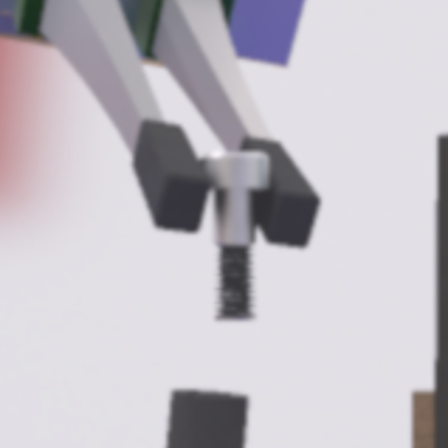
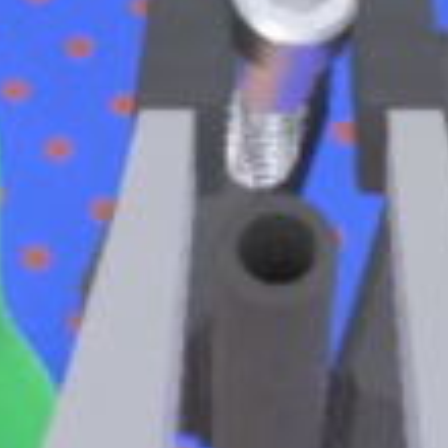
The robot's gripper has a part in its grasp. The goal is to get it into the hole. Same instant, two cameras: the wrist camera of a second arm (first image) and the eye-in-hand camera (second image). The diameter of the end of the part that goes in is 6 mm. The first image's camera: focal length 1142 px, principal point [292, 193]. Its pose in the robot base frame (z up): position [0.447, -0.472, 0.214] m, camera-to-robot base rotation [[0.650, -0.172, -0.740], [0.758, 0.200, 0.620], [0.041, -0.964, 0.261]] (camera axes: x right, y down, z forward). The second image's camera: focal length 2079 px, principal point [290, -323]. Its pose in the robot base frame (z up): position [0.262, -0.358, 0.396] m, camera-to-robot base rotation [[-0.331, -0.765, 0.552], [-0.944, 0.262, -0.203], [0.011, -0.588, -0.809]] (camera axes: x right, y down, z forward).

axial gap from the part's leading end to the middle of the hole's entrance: 10.0 mm

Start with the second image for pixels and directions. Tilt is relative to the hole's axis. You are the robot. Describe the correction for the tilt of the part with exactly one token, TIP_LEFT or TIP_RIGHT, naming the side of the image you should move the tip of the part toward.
TIP_RIGHT

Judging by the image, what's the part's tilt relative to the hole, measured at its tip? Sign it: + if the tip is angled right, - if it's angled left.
-6°

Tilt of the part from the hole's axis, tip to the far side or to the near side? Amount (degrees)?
1° to the near side

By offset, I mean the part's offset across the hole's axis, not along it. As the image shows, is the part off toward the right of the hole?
No

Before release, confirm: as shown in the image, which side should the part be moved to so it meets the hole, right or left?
Right
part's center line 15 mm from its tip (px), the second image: [283, 45]
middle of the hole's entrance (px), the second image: [277, 248]
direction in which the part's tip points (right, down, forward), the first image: [0.01, 1.00, -0.04]
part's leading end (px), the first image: [235, 319]
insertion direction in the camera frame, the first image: [-0.08, 0.99, -0.10]
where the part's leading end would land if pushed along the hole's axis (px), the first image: [229, 395]
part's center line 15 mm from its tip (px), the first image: [234, 207]
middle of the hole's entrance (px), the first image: [210, 393]
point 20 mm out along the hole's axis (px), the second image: [285, 112]
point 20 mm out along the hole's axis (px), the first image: [223, 244]
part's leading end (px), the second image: [257, 156]
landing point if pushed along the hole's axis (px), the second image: [254, 222]
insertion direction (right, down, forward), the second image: [-0.03, 0.71, 0.70]
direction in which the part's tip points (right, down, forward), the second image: [-0.14, 0.72, 0.68]

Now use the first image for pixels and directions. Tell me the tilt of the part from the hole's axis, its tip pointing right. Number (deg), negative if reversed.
6

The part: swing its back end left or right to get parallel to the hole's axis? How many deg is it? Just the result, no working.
6° right

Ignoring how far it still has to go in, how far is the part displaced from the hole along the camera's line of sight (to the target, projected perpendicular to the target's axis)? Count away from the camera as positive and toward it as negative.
-1.7 mm

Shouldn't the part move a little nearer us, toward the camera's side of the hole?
No
